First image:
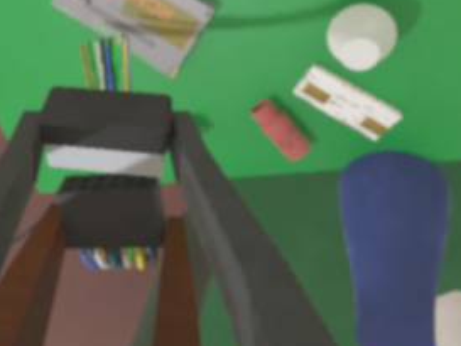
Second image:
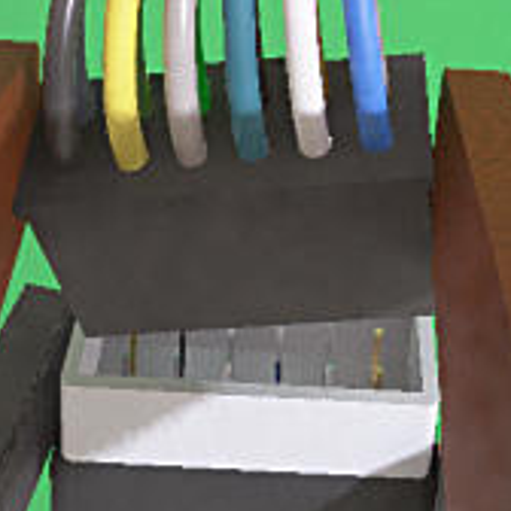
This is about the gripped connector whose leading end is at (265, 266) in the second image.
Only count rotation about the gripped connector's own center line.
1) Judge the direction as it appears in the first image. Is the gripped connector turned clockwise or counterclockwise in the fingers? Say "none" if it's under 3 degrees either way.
none
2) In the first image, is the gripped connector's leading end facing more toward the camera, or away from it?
Toward
